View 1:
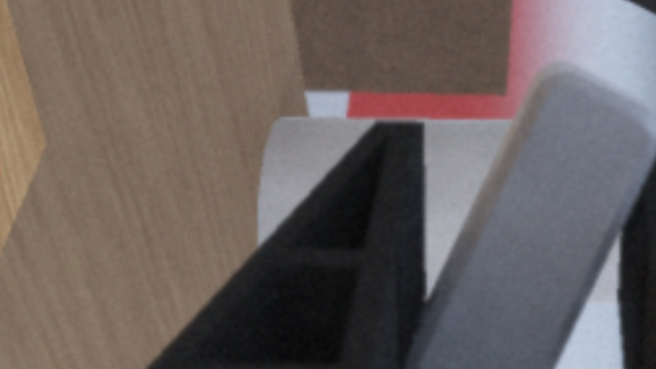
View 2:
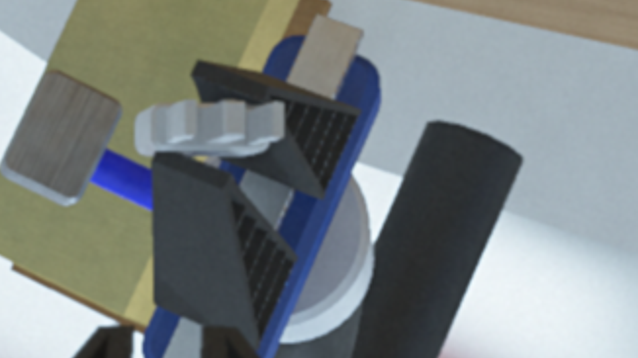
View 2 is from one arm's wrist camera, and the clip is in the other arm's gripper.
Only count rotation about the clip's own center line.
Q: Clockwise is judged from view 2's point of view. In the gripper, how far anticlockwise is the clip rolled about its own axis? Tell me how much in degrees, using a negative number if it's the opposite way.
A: 25
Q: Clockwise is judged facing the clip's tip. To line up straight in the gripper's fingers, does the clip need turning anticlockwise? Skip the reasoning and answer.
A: No
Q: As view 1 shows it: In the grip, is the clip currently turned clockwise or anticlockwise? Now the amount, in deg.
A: Clockwise, 25°
